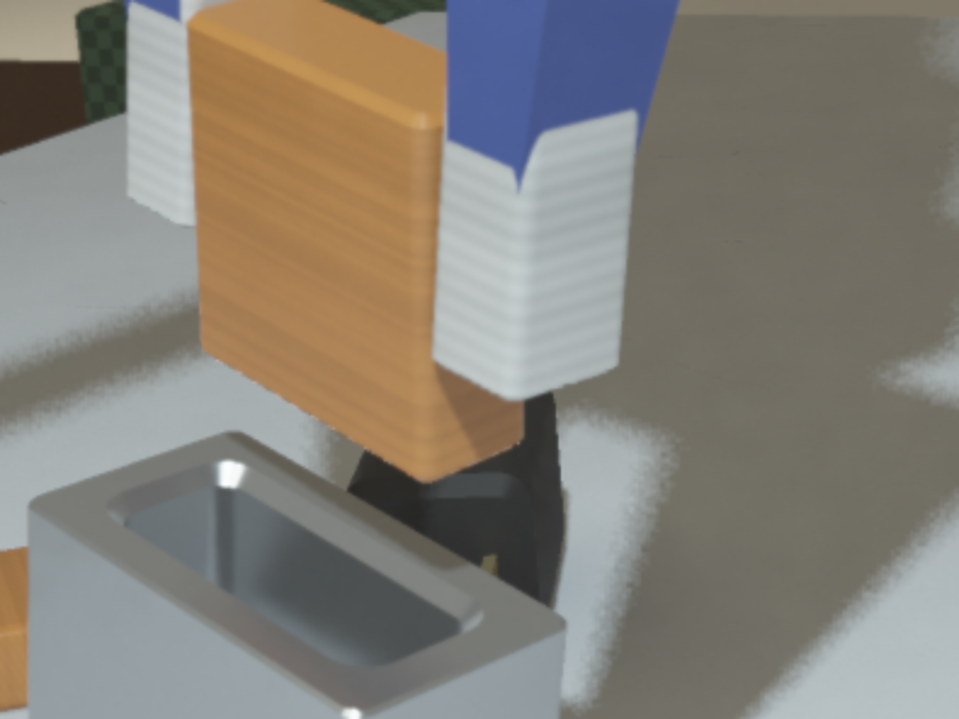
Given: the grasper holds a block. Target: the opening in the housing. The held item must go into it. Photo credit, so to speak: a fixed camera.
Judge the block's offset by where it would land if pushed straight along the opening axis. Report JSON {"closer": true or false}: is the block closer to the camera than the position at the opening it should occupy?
{"closer": false}

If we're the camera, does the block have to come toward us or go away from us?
toward us

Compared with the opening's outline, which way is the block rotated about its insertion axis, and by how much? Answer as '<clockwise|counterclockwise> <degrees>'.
clockwise 3

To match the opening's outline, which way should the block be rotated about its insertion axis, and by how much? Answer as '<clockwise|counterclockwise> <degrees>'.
counterclockwise 3

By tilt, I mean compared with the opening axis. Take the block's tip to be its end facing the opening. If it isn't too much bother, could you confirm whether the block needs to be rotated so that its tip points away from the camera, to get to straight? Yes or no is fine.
No

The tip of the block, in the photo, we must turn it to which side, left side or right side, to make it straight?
left

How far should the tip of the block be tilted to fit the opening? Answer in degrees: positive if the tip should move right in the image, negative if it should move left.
-4°

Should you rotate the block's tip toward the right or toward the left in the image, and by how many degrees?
Toward the left, 4°

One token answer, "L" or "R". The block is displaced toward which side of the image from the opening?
R
